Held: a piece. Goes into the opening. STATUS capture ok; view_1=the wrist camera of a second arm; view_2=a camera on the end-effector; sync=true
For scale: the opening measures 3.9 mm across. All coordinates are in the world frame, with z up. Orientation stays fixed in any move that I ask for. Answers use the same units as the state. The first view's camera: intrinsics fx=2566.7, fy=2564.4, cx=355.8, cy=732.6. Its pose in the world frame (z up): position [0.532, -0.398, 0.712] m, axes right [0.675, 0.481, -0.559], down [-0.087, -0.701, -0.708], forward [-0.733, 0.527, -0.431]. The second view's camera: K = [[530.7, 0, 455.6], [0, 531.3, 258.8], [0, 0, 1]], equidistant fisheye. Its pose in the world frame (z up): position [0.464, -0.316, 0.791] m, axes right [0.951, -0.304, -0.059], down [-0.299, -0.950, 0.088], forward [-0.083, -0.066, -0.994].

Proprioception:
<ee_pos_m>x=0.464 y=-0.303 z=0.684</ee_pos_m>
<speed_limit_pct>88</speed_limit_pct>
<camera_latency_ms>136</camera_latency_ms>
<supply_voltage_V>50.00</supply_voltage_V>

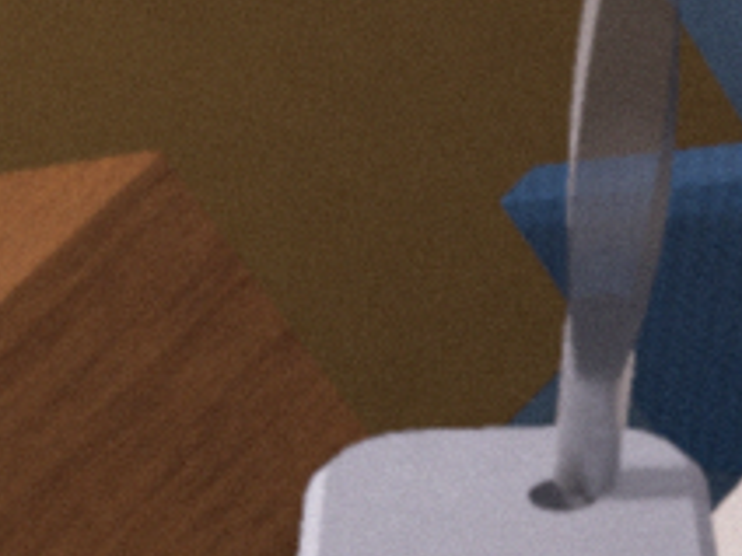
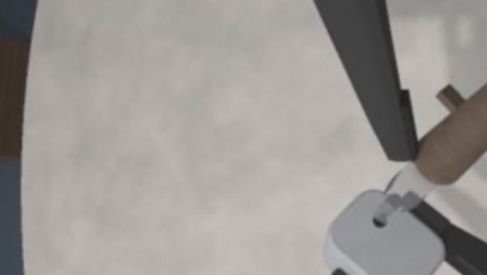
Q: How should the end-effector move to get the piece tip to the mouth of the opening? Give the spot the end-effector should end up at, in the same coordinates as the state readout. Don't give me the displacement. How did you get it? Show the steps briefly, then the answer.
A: Now at x=0.464 y=-0.303 z=0.684
Move by x=-0.001 y=-0.002 z=0.000
x: 0.464 - 0.001 = 0.463
y: -0.303 - 0.002 = -0.305
z: 0.684 + 0.000 = 0.684
So: x=0.463 y=-0.305 z=0.684
